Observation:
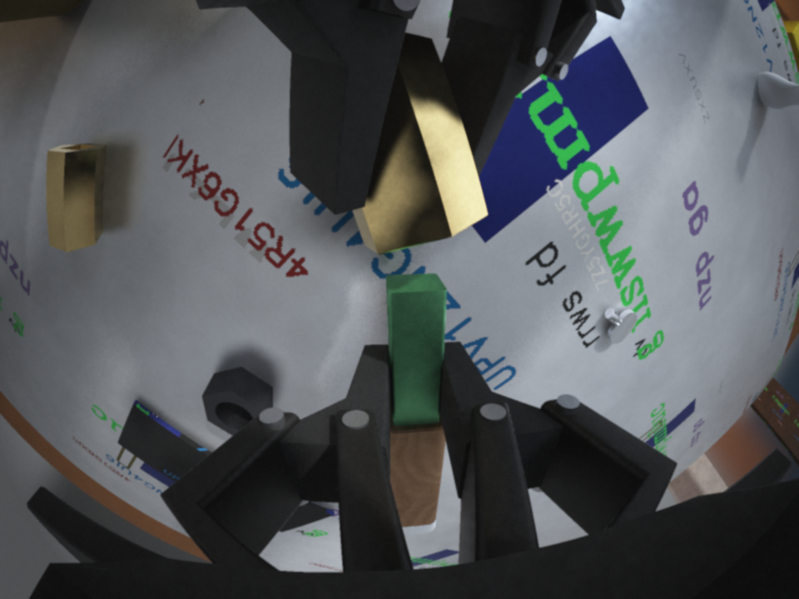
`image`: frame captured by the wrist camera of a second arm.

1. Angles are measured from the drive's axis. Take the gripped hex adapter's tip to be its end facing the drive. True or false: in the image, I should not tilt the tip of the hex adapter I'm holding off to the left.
False

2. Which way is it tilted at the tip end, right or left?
right

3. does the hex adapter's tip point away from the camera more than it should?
yes

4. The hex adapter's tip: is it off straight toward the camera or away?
Away, by 2°.

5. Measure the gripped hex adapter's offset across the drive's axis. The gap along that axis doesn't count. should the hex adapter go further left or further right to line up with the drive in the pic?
further left

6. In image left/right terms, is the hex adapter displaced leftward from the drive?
No

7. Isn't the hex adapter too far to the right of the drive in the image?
Yes
